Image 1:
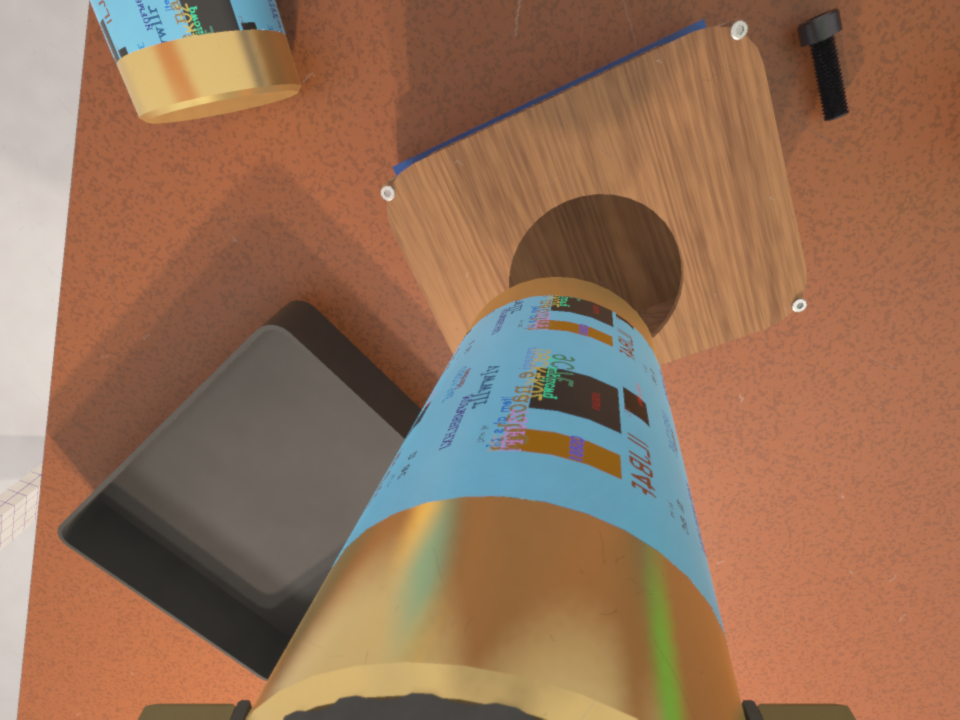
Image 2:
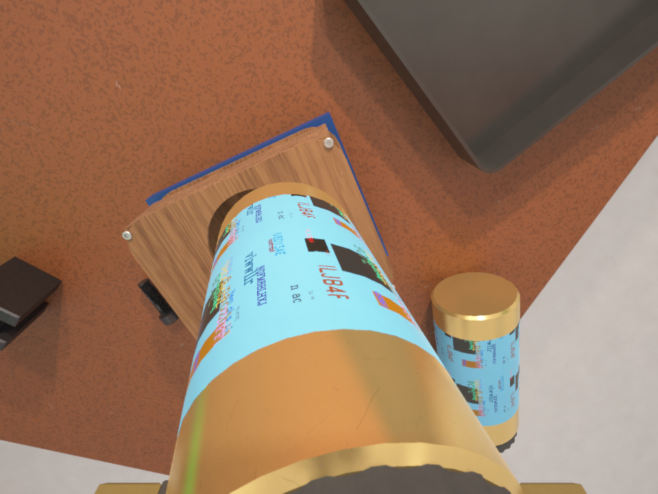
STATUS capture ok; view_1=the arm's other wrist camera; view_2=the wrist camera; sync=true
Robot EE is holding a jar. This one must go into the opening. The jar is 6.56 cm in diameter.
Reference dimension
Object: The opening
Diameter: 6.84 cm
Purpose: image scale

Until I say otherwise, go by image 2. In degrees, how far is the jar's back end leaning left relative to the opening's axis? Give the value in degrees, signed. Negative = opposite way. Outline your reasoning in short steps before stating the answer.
Leading end at (287, 246)
50 mm back along its center line: (298, 301)
If it were straight, that would be at (281, 302)
The difference has a component of 16.3 px right
At about 2.68 px/mm, that's 16.3 / 2.68 = 6.1 mm
Its back end leans asin(6.1 / 50) = 7° that way, so its leading end points left
Answer: -7
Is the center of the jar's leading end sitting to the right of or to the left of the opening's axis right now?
right
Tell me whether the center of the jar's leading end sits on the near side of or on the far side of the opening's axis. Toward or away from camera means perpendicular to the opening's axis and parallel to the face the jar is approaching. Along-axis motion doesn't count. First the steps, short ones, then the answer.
Image 2: leading end at (287, 246), opening at (264, 242)
Image 1: leading end at (556, 369), opening at (595, 283)
Let g be the gap along the axis, d the offset away from image 2's camera, and s the offset to the right in image 2
s ≈ 12.5 mm
In image 2 it looks -0.9 mm out along the axis: 0.42 g + 0.91 d - 0.06 s = -0.9
In image 1 it looks 21.4 mm out along the axis: 0.31 g - 0.73 d - 0.6 s = 21.4
Solving: g = 44.5 mm, d = -20.7 mm
Answer: near side
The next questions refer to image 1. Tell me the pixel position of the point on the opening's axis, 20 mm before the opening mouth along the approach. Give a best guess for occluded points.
(601, 299)
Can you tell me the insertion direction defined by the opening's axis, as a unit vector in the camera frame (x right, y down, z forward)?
[0.06, -0.42, 0.90]
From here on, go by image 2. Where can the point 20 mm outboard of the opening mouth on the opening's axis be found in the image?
(260, 257)
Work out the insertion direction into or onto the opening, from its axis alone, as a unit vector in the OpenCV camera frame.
[-0.06, -0.43, 0.90]
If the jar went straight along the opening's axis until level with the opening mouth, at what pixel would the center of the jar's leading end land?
(290, 215)
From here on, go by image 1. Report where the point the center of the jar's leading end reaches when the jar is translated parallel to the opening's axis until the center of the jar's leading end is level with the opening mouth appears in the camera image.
(550, 323)
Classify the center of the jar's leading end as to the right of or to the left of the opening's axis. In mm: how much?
21.3 mm left
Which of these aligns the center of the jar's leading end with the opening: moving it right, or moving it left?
right
